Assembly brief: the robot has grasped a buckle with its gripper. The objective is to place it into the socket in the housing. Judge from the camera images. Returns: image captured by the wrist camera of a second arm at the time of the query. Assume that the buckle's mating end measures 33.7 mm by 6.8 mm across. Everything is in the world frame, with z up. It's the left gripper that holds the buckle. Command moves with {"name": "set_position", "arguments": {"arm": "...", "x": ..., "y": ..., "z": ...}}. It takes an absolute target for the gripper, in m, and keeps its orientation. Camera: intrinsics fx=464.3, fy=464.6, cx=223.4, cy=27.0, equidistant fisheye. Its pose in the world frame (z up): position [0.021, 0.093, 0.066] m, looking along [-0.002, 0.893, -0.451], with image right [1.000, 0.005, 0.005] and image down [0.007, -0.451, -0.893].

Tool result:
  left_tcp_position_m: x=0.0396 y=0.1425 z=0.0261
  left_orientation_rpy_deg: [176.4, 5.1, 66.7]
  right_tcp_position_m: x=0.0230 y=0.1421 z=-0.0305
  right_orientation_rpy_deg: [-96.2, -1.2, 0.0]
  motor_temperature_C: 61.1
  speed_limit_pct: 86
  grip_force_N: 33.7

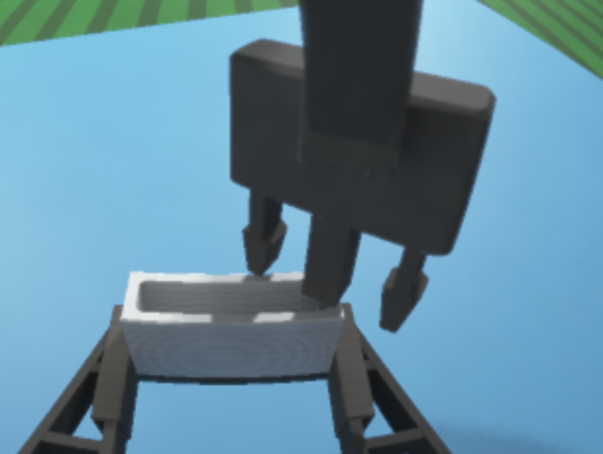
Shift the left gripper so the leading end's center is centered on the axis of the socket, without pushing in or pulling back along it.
{"name": "set_position", "arguments": {"arm": "left", "x": 0.0228, "y": 0.1428, "z": 0.0257}}
